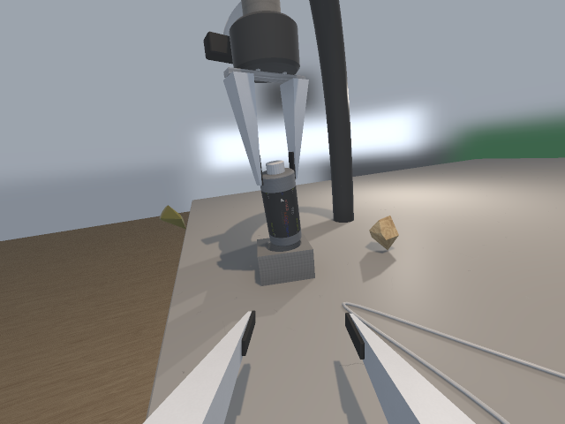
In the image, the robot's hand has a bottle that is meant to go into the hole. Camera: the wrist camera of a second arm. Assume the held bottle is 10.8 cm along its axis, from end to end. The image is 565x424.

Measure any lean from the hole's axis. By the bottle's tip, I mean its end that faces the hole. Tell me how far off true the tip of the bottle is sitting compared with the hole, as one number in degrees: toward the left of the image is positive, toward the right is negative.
-2.6°

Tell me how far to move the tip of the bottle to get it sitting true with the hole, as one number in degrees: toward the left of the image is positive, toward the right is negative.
2.6°

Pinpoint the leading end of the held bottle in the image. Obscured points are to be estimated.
(285, 238)

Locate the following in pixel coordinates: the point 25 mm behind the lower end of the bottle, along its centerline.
(283, 222)

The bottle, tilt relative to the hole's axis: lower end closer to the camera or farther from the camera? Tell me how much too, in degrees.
9.5° farther

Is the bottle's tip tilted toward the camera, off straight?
No.

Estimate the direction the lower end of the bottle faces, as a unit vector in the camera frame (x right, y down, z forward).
[0.13, 0.91, 0.40]

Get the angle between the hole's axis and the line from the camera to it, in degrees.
67.9

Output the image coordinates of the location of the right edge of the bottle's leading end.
(300, 236)

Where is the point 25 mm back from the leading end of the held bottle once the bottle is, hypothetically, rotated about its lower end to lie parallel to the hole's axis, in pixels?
(284, 221)

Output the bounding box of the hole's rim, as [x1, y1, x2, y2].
[266, 237, 300, 251]

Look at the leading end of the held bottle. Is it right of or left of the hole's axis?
right

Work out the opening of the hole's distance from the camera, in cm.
31.8 cm

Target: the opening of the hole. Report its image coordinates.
(283, 243)

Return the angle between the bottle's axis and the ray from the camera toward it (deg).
59.7

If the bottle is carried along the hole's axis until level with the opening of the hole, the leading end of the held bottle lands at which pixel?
(286, 241)

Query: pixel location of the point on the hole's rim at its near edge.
(283, 250)

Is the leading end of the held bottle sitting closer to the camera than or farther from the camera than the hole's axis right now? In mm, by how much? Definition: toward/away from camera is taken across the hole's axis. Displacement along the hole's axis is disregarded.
Unclear from this view: probably between 2.0 mm farther and 18.0 mm farther. I'd look again from closer, or from another side.
